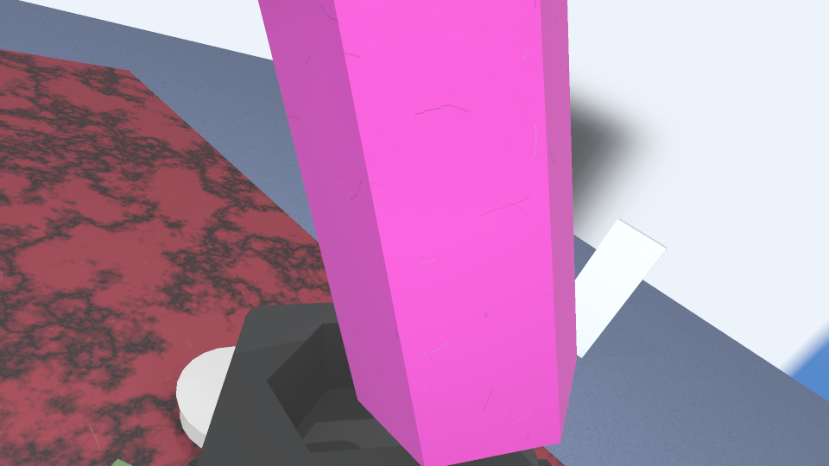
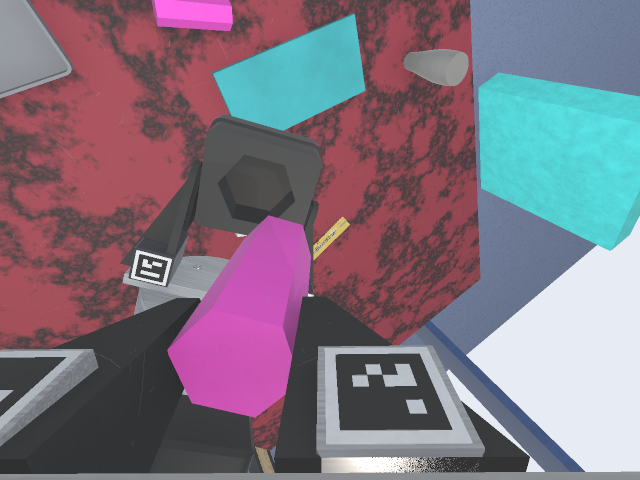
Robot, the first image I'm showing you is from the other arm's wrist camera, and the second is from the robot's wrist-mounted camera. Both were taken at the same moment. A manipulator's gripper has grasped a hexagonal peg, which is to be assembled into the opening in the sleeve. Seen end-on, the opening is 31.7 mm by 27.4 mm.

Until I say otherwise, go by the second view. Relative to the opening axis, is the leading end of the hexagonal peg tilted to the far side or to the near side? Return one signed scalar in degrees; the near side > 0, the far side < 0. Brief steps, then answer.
Leading end at (278, 247)
50 mm back along its center line: (252, 319)
If it were straight, that would be at (279, 342)
The difference has a component of 20.4 px to the near side
At about 2.95 px/mm, that's 20.4 / 2.95 = 6.9 mm
Its back end leans asin(6.9 / 50) = 8° that way, so its leading end points to the far side
So: -8
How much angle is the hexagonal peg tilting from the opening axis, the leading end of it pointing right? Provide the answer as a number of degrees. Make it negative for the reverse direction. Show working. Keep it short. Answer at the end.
Leading end at (278, 247)
50 mm back along its center line: (252, 319)
If it were straight, that would be at (279, 342)
The difference has a component of 28.7 px left
At about 3.98 px/mm, that's 28.7 / 3.98 = 7.2 mm
Its back end leans asin(7.2 / 50) = 8° that way, so its leading end points right
So: 8
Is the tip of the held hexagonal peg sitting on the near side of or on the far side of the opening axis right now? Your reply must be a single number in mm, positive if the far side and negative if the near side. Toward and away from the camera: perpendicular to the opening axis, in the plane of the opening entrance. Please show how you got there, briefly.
The second view: leading end at (278, 247), opening at (257, 192)
The first view: leading end at (468, 378), opening at (367, 374)
Let g be the gap along the axis, d the offset away from the second view's camera, and s the offset to the right in the second view
s ≈ 9.3 mm
In the second view it looks 20.1 mm out along the axis: 0.34 g + 0.93 d - 0.1 s = 20.1
In the first view it looks -1.1 mm out along the axis: 0.72 g - 0.69 d + 0.12 s = -1.1
Solving: g = 13.8 mm, d = 17.6 mm
So: 17.6
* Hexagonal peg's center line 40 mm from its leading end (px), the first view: (420, 23)
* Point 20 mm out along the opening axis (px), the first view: (364, 269)
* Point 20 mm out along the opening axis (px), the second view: (254, 211)
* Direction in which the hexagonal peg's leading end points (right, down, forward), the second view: [0.01, -0.33, 0.94]
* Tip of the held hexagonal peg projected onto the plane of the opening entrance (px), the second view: (277, 232)
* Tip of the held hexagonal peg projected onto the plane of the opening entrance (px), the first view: (460, 453)
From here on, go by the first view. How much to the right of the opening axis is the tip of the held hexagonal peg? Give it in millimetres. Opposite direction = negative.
14.0
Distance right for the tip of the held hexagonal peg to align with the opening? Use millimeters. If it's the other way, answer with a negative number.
-14.0
